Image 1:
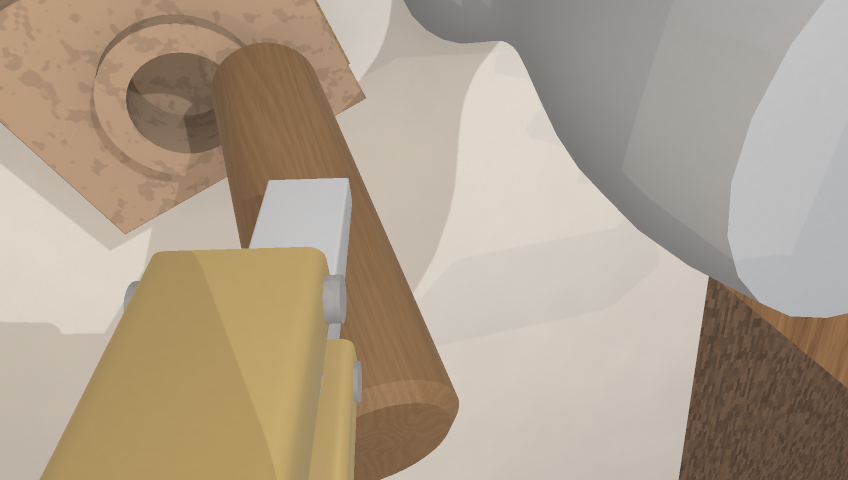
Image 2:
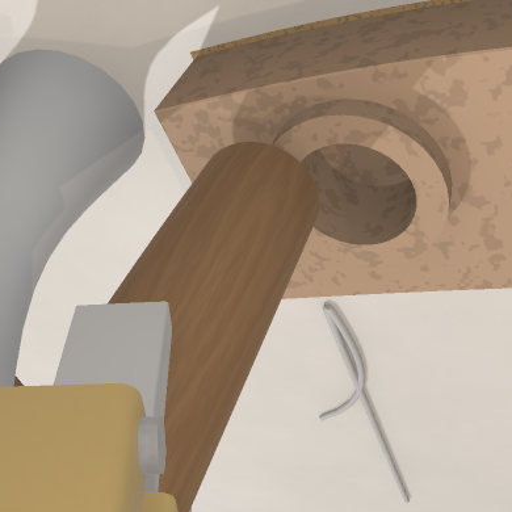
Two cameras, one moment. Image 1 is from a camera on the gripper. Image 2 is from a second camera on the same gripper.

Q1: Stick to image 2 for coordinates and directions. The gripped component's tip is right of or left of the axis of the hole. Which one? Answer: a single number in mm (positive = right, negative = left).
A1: -17.2
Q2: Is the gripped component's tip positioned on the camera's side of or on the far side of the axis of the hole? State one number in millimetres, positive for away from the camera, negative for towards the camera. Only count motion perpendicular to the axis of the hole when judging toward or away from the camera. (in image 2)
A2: 6.4
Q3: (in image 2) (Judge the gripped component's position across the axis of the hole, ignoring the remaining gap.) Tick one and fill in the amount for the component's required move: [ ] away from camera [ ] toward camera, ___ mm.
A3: Toward camera, 6.4 mm
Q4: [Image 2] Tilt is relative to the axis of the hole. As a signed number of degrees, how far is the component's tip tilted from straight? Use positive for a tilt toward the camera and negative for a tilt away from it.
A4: -6.1°
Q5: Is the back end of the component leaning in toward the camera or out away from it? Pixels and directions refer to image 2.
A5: toward
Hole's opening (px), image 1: x=186, y=105
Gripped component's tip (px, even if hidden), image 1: x=265, y=88
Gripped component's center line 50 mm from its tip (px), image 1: x=310, y=230
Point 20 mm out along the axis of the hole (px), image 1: x=190, y=147
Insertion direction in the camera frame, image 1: [-0.33, -0.60, 0.73]
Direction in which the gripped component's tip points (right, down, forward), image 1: [-0.34, -0.68, 0.65]
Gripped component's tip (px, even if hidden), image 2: x=262, y=191
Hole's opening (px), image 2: x=353, y=196
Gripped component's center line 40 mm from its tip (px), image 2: x=189, y=319
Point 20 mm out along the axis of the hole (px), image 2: x=331, y=264
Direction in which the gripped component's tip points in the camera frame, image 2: [0.30, -0.70, 0.65]
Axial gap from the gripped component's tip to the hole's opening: 1.3 mm
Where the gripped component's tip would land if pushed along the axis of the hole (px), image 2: x=264, y=187
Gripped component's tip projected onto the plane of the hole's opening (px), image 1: x=264, y=85
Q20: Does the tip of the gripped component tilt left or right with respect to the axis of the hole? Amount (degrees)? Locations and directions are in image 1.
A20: Left, 0.7°
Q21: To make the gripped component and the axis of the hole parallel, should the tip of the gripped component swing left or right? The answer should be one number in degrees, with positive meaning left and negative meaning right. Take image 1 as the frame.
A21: -0.7
